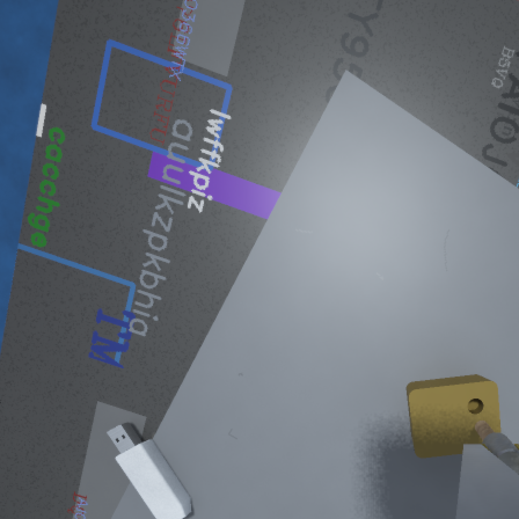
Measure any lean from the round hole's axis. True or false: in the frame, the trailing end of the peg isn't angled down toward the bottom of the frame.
False
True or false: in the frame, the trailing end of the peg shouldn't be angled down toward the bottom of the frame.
True
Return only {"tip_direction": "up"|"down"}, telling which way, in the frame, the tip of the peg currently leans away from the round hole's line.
{"tip_direction": "up"}
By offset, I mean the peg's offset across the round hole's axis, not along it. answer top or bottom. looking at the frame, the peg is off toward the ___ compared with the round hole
bottom
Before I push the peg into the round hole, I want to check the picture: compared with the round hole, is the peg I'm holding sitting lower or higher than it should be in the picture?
lower
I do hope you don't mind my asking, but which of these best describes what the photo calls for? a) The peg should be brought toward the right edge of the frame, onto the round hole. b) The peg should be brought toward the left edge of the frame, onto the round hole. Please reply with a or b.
a
